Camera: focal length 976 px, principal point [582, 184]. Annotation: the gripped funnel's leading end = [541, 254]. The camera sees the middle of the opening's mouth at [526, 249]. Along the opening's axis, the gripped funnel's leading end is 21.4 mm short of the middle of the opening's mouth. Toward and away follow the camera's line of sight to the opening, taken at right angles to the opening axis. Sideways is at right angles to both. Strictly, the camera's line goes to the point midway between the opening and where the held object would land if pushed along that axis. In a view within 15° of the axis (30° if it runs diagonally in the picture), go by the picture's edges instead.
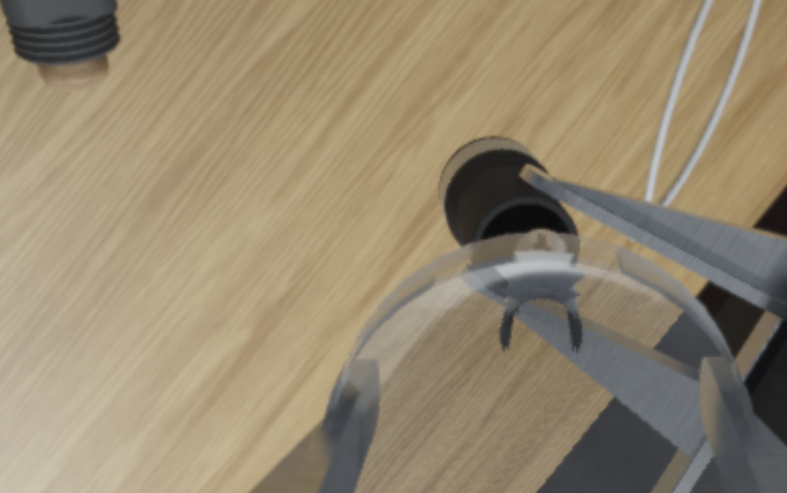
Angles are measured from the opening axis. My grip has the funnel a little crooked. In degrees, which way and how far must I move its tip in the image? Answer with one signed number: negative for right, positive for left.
9°

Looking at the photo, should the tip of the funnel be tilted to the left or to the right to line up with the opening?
To the left.

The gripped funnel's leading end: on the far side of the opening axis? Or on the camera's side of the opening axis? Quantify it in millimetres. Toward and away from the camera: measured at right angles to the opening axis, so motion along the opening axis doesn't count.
camera's side, 4.7 mm

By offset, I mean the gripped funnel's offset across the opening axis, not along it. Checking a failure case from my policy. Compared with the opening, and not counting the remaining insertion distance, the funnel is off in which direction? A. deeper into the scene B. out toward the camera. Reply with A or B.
B

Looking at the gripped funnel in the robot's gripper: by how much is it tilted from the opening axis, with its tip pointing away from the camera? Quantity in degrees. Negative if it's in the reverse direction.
5

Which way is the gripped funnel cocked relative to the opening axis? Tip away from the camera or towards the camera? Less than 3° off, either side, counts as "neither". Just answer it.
away
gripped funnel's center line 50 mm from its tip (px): [541, 343]
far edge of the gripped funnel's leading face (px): [553, 276]
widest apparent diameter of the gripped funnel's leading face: 53 px
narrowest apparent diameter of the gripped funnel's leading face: 50 px
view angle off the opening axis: 20°
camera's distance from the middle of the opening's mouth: 23.7 cm
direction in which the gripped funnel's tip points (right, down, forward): [-0.04, -0.23, 0.97]
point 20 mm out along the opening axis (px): [540, 275]
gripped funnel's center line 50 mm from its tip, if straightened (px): [593, 342]
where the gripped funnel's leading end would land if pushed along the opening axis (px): [525, 228]
